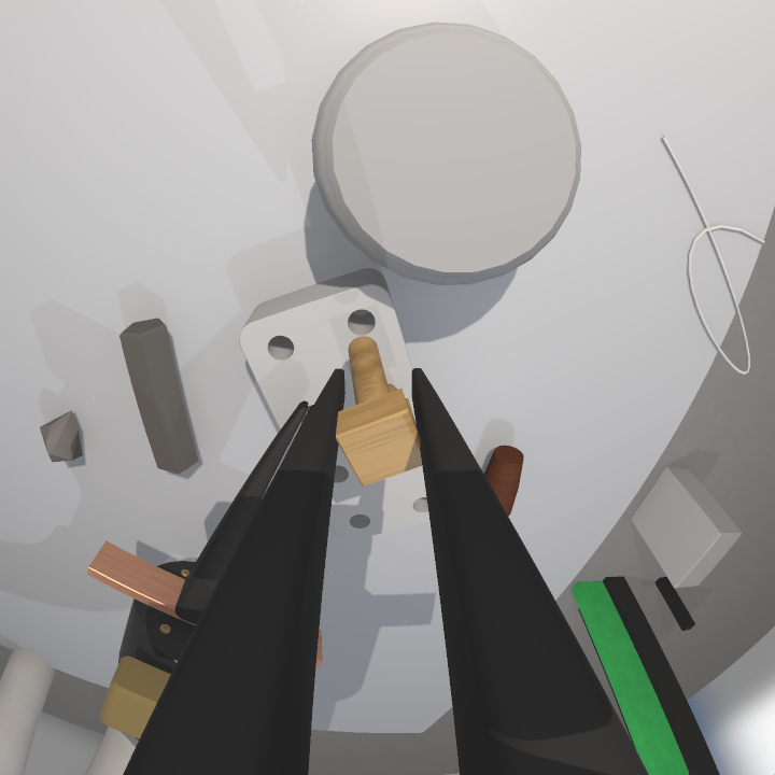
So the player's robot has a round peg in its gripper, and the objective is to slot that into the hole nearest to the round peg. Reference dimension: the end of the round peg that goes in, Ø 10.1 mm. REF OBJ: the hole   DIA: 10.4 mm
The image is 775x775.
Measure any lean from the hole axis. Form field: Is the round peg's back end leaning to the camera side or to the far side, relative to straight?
The back end leans 3.5° to the far side.
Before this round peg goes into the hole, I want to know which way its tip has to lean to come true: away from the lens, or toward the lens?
Away from the lens
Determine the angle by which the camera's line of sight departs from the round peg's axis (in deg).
26.9 degrees
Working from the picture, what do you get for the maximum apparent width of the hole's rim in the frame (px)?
28 px
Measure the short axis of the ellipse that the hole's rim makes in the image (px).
26 px
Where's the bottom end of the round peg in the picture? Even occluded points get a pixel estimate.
[362, 347]
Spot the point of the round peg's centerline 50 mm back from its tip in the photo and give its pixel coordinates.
[381, 438]
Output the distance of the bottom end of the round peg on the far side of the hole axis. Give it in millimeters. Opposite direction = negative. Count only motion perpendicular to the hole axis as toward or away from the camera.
3.1
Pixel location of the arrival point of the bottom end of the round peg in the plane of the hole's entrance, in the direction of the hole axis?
[361, 330]
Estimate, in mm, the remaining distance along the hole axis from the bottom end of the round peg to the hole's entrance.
16.9 mm
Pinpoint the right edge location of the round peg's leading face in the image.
[373, 346]
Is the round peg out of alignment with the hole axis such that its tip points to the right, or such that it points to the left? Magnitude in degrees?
left, 3.6 degrees
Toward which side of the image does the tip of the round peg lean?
Left
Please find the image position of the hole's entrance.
[361, 322]
